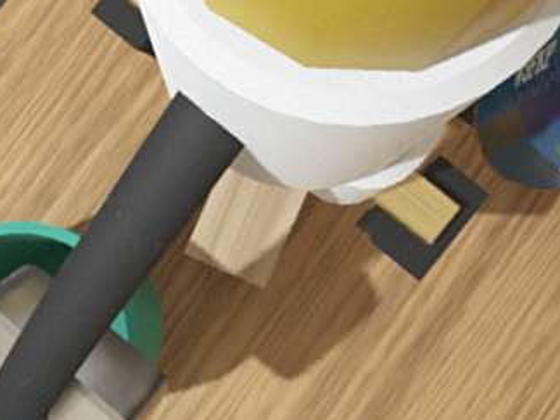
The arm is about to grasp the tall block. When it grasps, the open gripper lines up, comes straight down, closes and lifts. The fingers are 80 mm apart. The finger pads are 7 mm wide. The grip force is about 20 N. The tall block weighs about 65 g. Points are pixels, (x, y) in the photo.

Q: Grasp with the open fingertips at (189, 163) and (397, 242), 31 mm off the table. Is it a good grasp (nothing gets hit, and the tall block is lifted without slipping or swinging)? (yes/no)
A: yes
